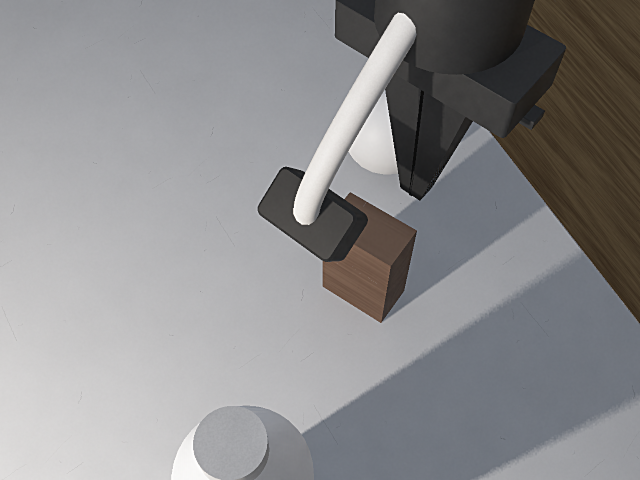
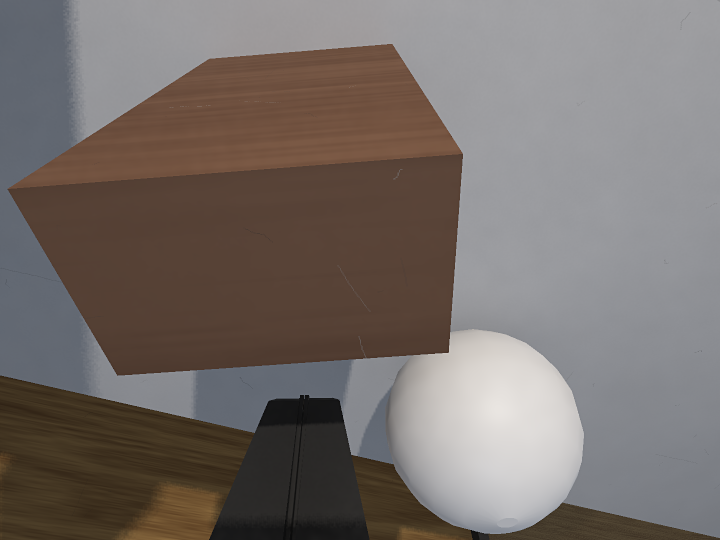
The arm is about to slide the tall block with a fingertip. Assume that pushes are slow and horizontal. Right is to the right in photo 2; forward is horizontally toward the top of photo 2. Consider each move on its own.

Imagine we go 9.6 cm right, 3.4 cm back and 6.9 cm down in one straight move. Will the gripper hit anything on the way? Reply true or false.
true

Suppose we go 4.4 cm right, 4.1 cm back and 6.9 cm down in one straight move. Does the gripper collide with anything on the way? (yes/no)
yes

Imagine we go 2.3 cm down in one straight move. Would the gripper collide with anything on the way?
No.
